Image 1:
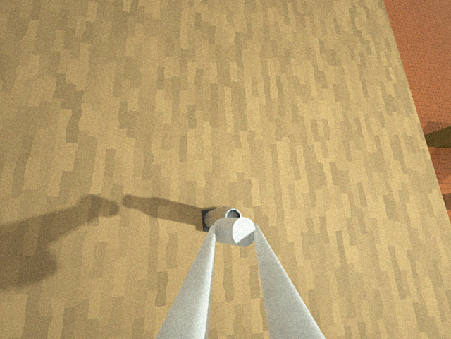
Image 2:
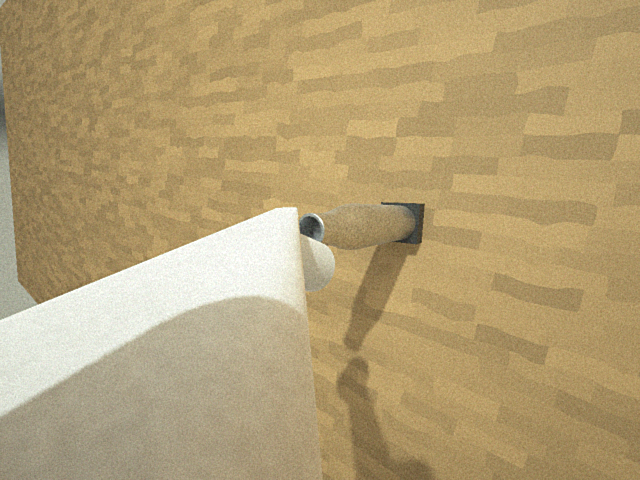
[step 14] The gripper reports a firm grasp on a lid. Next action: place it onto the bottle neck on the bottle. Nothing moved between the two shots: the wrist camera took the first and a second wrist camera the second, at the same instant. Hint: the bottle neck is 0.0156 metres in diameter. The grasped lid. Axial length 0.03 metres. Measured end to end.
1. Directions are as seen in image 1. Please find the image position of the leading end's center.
(222, 230)
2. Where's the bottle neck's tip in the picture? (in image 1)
(233, 217)
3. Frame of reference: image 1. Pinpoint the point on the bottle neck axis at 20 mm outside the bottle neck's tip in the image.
(240, 216)
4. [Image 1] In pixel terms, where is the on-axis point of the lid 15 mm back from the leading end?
(232, 231)
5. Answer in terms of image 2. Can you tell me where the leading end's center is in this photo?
(313, 266)
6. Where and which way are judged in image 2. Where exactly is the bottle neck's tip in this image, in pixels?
(309, 230)
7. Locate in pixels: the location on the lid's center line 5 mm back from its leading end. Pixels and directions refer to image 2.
(306, 264)
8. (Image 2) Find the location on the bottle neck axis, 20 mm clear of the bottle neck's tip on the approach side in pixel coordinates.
(278, 233)
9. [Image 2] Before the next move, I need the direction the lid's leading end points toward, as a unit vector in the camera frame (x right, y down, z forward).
[0.50, 0.23, 0.84]
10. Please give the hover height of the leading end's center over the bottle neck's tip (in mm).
9.4
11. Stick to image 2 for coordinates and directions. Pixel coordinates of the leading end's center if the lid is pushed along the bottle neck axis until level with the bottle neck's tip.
(326, 263)
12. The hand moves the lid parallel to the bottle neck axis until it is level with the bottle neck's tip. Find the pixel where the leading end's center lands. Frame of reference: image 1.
(220, 230)
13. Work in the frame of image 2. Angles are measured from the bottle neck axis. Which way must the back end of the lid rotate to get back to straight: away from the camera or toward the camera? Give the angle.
Away from the camera, 7°
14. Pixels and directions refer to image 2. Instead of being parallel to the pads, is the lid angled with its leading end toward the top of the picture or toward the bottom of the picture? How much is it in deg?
33° down
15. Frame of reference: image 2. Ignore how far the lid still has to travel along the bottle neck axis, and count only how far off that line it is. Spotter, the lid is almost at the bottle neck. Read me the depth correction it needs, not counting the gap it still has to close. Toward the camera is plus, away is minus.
-5.9 mm
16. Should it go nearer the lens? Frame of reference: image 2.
No
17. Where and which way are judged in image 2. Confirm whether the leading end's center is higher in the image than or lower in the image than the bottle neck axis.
Lower
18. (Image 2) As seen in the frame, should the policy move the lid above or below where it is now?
Above
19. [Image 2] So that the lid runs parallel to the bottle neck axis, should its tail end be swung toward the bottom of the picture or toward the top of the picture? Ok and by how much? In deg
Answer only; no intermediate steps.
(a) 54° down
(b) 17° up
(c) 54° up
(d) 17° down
d
